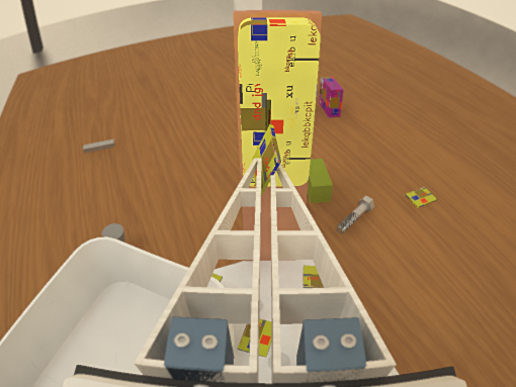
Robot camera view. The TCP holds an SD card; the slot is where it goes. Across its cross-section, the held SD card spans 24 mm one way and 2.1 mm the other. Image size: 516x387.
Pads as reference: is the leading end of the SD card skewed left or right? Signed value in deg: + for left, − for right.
6
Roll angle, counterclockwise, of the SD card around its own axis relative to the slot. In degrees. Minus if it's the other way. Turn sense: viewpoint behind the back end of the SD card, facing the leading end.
-24
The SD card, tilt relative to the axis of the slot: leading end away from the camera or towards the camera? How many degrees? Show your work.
Leading end at (262, 142)
30 mm back along its center line: (268, 177)
If it were straight, that would be at (263, 177)
The difference has a component of 0.5 px away from the camera
At about 1.6 px/mm, that's 0.5 / 1.6 = 0.3 mm
Its back end leans asin(0.3 / 30) = 1° that way, so its leading end points towards the camera
Answer: towards, 1°
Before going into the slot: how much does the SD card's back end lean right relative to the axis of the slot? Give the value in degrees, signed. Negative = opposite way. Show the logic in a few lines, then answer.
Leading end at (262, 142)
30 mm back along its center line: (268, 177)
If it were straight, that would be at (263, 177)
The difference has a component of 4.6 px right
At about 2.08 px/mm, that's 4.6 / 2.08 = 2.2 mm
Its back end leans asin(2.2 / 30) = 4° that way, so its leading end points left
Answer: 4
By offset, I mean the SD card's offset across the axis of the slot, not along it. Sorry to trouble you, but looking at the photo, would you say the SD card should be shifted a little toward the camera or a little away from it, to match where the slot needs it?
away
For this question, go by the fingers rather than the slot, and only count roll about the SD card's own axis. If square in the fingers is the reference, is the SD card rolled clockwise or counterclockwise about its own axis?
clockwise
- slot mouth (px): (268, 117)
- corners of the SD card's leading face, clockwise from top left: (269, 124), (273, 125), (255, 159), (252, 158)
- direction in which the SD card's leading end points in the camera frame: [-0.10, -0.62, 0.78]
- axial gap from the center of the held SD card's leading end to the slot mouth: 28.9 mm
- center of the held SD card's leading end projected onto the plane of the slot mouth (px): (261, 115)
